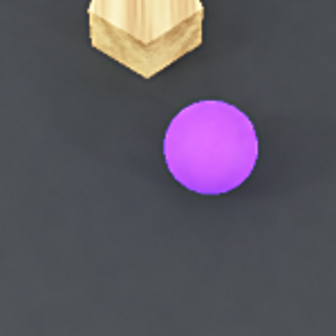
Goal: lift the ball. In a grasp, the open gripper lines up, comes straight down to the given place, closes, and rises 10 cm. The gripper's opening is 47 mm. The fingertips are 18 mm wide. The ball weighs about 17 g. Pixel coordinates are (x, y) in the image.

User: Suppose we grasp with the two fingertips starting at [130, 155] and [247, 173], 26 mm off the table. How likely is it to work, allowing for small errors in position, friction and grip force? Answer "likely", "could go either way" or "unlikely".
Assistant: could go either way
